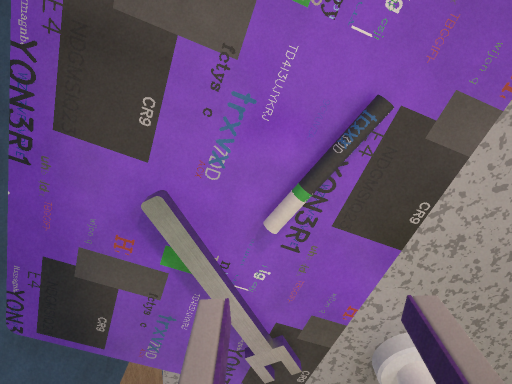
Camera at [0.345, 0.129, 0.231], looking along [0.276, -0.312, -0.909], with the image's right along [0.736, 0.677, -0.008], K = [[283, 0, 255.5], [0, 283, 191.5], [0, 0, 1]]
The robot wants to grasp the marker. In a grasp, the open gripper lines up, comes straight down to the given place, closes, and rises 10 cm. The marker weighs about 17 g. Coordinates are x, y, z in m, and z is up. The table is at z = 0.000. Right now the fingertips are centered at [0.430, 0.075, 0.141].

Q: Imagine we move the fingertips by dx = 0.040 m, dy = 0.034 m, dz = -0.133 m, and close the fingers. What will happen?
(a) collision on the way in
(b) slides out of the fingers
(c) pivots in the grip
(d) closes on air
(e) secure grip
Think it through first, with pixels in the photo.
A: Open fingertips: [304, 190] and [391, 187]
Their height above the table: 0.007 m
Way in: a finger hits the marker at [300, 200].
Answer: a

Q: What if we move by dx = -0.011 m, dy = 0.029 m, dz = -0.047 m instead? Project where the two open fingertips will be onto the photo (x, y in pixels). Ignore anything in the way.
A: [257, 203] and [395, 200]

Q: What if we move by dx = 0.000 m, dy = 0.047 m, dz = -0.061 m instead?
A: [292, 182] and [422, 179]

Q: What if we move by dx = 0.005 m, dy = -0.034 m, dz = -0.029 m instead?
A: [202, 306] and [333, 304]

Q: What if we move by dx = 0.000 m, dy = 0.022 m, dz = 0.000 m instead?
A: [264, 281] and [448, 278]
